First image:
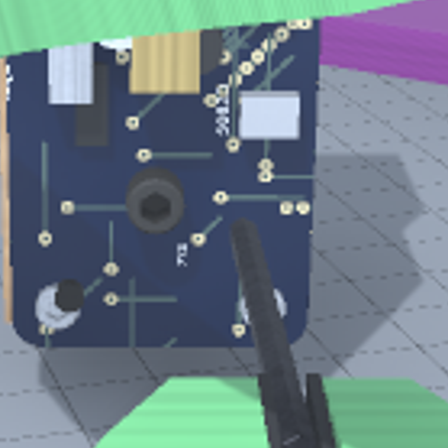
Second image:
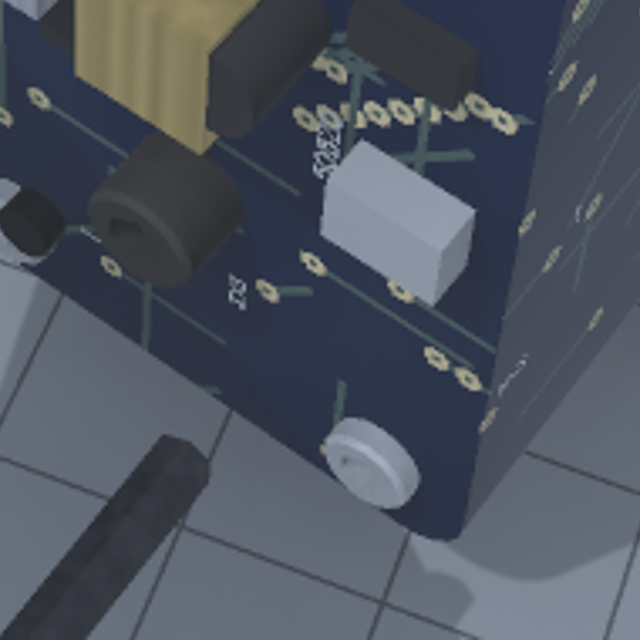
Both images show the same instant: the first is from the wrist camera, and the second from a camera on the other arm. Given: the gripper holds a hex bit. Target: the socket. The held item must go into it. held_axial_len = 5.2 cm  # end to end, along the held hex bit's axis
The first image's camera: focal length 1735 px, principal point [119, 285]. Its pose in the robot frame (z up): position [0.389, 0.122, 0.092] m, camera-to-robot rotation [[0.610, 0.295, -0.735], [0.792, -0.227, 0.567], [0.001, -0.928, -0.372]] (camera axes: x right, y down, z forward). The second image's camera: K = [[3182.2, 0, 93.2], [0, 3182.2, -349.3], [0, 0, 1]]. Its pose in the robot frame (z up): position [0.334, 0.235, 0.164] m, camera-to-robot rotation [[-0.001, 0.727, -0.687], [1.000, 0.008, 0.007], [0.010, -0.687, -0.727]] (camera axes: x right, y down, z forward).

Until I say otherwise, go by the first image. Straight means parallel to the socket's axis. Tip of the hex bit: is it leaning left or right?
Left.
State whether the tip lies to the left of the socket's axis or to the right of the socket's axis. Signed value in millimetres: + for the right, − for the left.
9.3
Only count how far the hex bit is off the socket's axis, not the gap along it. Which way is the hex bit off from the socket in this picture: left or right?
right
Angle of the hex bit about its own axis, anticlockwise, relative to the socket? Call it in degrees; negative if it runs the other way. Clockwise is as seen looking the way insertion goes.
1
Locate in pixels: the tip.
[242, 230]
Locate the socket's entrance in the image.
[155, 208]
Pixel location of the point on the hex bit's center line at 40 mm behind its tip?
[283, 389]
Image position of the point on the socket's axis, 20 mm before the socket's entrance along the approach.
[158, 273]
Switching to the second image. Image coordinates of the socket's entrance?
[135, 244]
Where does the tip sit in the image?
[188, 455]
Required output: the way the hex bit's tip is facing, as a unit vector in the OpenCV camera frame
[0.59, -0.58, 0.56]
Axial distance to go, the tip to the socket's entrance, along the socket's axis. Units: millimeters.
8.0 mm
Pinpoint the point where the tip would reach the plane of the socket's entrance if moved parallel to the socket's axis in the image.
[285, 341]
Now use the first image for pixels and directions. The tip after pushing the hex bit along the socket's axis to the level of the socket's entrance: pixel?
[238, 206]
